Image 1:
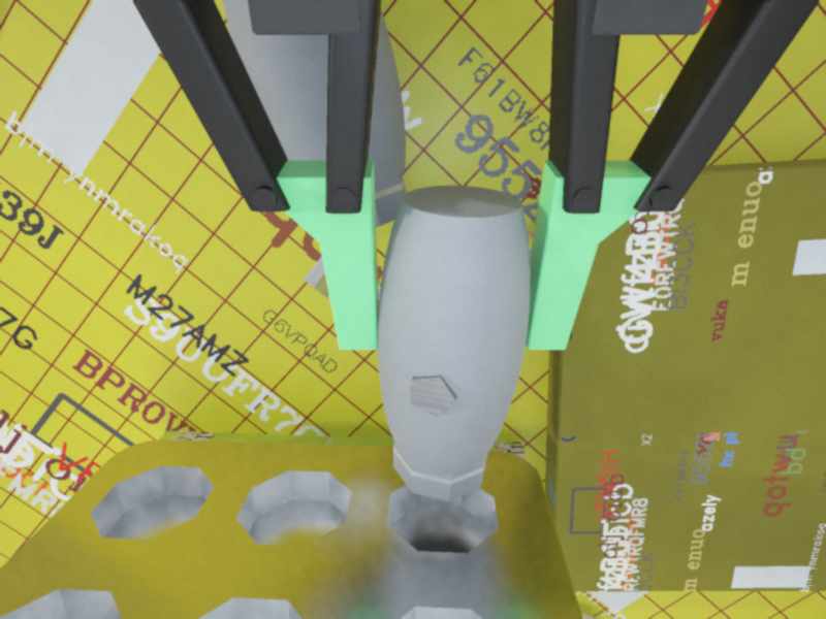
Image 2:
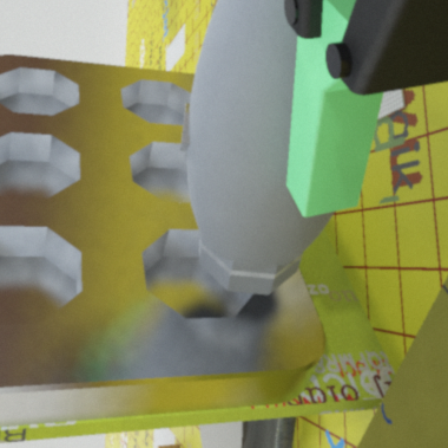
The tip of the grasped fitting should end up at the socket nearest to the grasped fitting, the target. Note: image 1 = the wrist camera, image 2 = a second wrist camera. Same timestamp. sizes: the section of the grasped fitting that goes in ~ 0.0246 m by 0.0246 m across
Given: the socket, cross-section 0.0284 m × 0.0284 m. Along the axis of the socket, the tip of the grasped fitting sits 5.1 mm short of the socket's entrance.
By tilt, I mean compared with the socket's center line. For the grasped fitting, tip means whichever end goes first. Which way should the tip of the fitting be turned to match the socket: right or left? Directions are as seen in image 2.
Left
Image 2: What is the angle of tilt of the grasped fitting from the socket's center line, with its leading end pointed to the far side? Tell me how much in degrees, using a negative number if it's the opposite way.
5
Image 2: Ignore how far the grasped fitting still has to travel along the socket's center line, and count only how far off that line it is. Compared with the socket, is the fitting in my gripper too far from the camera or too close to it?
It's too far from the camera.
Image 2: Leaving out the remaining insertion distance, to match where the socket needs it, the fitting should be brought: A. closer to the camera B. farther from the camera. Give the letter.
A
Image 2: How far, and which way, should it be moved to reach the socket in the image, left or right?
10.1 mm left
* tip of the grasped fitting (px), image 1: [440, 466]
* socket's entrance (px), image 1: [442, 510]
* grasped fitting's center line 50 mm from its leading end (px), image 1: [453, 308]
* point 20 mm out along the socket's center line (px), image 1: [443, 446]
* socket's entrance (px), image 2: [199, 270]
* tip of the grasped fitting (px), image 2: [246, 254]
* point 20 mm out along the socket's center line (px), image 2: [218, 211]
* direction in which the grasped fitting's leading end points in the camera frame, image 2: [-0.14, 0.82, 0.56]
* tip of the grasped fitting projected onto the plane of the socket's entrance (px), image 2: [241, 268]
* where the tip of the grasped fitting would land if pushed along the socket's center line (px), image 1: [439, 482]
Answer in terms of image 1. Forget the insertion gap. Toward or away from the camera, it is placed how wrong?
Too far away from the camera
